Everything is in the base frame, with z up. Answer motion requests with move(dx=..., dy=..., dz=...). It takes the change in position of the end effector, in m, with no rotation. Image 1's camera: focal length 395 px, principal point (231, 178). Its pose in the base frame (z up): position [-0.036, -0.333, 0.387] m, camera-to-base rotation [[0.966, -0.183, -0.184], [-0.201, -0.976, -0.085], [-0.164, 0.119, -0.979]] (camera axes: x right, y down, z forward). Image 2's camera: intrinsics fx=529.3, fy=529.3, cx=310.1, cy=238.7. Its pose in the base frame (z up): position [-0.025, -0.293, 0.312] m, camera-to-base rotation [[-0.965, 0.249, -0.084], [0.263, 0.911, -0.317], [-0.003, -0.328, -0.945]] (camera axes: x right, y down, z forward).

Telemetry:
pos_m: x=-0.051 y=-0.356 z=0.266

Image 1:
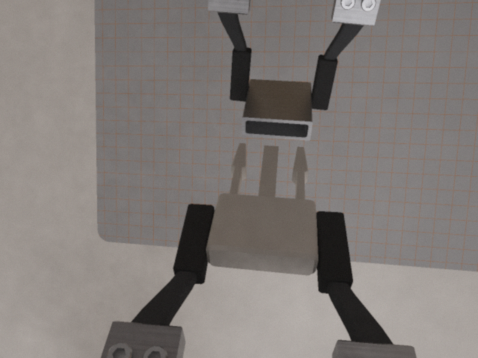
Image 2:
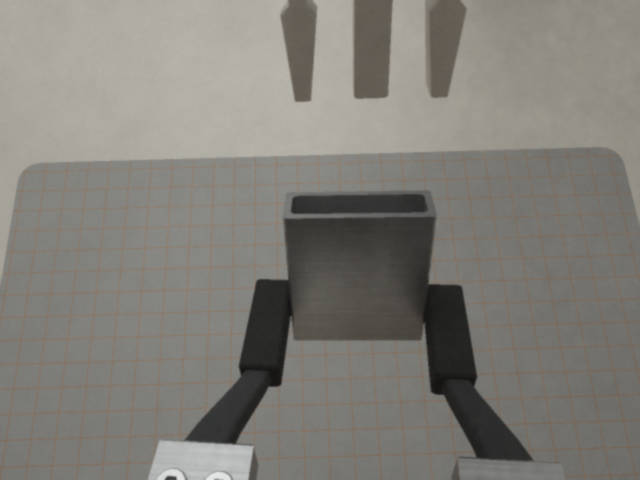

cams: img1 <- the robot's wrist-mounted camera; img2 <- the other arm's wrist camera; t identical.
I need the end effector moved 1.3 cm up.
move(dx=0.000, dy=0.000, dz=0.013)
